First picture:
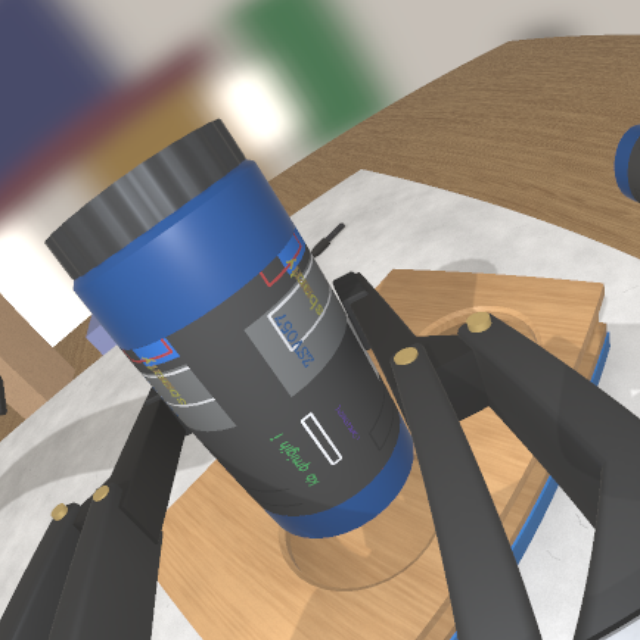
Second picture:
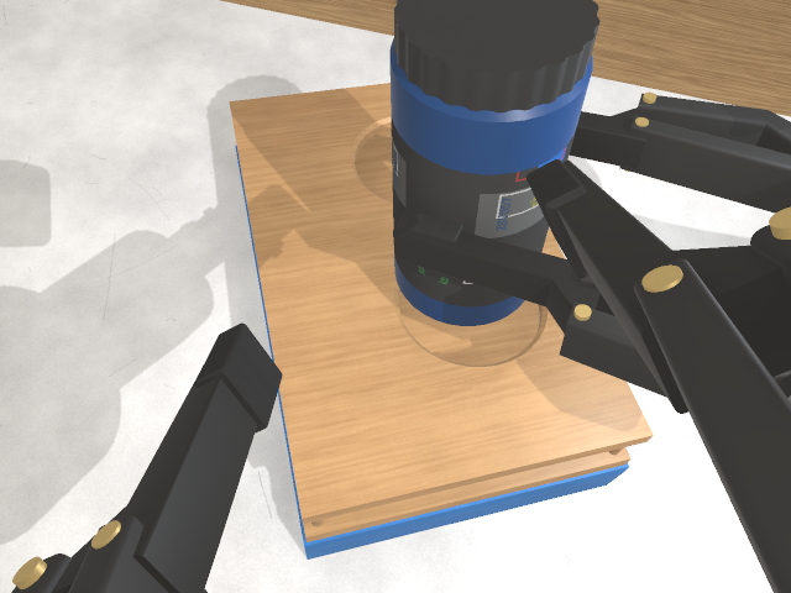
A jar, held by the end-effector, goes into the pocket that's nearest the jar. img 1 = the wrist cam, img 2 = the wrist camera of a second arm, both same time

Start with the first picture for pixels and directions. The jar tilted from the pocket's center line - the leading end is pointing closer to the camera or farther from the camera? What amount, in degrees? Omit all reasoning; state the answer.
closer, 3.8°
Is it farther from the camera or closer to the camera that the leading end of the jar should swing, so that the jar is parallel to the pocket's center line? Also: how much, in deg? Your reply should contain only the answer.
farther, 3.8°
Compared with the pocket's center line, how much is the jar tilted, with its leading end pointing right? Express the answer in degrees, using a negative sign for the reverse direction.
1.2
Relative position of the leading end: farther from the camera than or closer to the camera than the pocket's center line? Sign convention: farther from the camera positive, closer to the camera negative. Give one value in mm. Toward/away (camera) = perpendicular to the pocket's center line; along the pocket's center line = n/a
5.7
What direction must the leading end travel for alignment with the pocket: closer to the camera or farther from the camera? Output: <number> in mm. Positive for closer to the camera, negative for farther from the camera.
5.7
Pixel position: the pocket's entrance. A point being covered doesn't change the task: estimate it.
(357, 508)
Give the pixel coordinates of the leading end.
(339, 472)
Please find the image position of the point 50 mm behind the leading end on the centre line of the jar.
(267, 370)
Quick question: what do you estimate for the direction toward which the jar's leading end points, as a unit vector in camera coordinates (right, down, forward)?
[0.52, 0.74, 0.43]
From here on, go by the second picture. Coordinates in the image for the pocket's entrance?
(471, 298)
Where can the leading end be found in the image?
(463, 269)
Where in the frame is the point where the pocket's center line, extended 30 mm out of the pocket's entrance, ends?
(482, 255)
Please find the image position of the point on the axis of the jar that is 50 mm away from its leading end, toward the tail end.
(474, 184)
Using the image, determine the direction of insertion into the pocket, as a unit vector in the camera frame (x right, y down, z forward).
[-0.06, 0.57, 0.82]
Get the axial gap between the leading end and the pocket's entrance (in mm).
16.7 mm
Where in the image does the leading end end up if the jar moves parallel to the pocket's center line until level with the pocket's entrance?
(458, 293)
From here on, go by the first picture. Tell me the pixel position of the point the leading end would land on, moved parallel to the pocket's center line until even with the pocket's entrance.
(355, 496)
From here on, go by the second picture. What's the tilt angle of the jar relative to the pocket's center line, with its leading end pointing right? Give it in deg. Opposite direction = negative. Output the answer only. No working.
3.6
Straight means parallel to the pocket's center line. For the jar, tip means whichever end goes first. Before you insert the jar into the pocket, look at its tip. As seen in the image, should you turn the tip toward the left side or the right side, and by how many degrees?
The left side, 3.6 degrees
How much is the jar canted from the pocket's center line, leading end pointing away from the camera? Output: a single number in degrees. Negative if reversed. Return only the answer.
1.7
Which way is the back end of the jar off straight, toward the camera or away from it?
Toward the camera, by 1.7°.
